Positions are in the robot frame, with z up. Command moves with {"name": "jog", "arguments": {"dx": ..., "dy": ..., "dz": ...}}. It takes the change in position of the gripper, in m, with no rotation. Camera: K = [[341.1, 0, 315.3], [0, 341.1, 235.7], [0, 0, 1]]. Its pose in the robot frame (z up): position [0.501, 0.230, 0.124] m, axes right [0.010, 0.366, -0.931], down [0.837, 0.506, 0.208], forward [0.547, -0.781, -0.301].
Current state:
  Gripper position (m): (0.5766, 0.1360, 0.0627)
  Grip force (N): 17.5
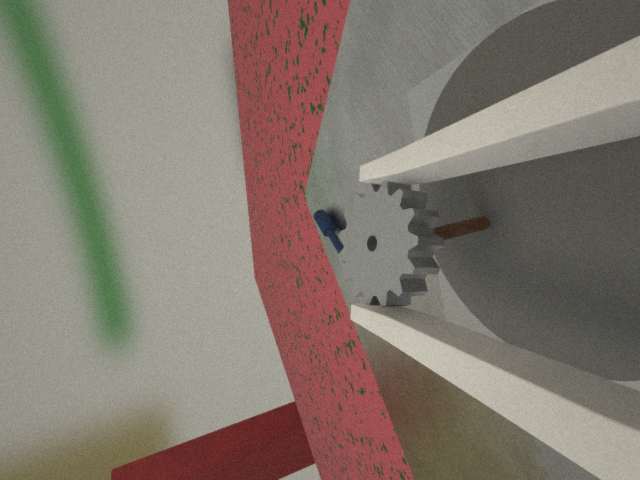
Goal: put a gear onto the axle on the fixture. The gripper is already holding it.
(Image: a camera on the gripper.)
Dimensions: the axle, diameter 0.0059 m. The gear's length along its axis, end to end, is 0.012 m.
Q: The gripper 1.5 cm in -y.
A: {"name": "jog", "arguments": {"dx": 0.0000, "dy": -0.0150, "dz": 0.0000}}
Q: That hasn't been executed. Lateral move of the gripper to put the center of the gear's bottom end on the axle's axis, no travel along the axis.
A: {"name": "jog", "arguments": {"dx": 0.0000, "dy": 0.0000, "dz": 0.0000}}
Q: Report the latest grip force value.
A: 17.5 N
